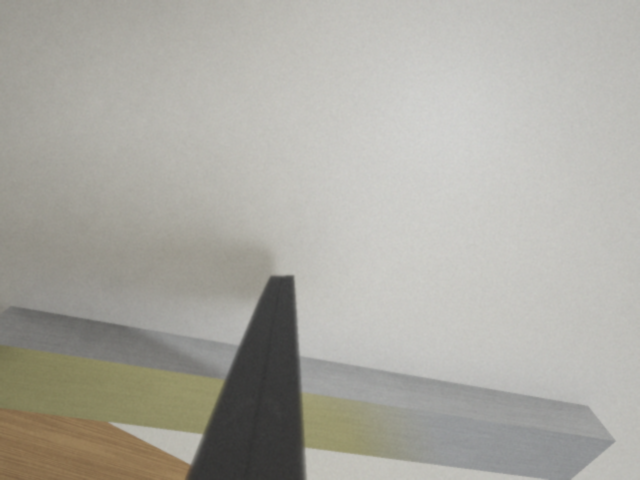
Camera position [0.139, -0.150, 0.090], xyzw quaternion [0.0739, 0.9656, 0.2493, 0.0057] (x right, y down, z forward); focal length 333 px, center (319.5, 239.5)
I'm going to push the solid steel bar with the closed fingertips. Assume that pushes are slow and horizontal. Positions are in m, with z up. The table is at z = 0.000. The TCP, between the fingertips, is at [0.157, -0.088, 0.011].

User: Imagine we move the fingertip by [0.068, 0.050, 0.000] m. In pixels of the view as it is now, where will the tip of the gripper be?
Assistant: [134, 424]

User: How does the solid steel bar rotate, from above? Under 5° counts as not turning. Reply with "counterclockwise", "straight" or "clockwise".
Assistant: counterclockwise

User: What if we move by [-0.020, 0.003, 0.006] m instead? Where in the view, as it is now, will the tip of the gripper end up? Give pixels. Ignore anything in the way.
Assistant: [354, 313]
